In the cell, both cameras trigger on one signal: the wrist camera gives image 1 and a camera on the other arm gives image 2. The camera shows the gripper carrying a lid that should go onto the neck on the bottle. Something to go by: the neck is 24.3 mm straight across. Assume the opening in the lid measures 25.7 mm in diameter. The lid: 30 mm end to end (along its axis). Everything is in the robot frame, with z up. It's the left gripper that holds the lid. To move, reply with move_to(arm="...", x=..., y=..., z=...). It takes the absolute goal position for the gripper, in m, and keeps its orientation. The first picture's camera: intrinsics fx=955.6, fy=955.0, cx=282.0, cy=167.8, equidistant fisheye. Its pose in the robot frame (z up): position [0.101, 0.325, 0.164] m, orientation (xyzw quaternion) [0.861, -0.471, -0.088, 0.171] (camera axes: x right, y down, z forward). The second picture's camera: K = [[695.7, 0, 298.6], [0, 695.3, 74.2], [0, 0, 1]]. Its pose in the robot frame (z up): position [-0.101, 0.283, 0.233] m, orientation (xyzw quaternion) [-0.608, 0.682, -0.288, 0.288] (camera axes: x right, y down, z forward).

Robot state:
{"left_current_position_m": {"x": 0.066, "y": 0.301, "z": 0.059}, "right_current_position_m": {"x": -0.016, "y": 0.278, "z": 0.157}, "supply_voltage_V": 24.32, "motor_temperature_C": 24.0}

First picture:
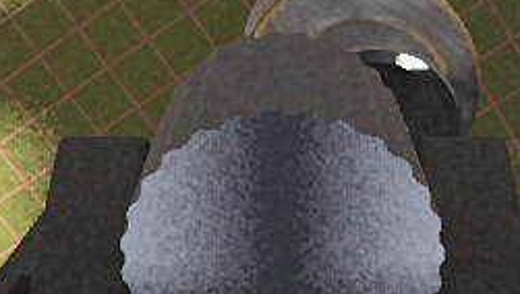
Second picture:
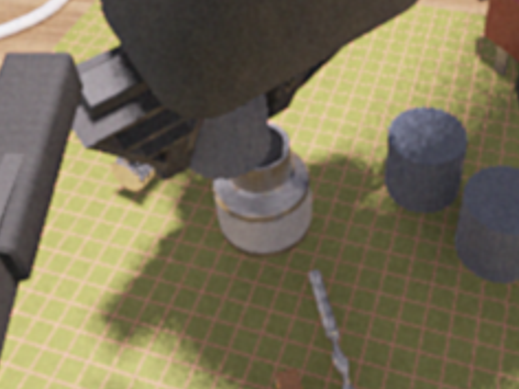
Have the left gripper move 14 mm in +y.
move_to(arm="left", x=0.066, y=0.315, z=0.059)

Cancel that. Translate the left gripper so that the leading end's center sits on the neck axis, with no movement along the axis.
move_to(arm="left", x=0.072, y=0.290, z=0.059)
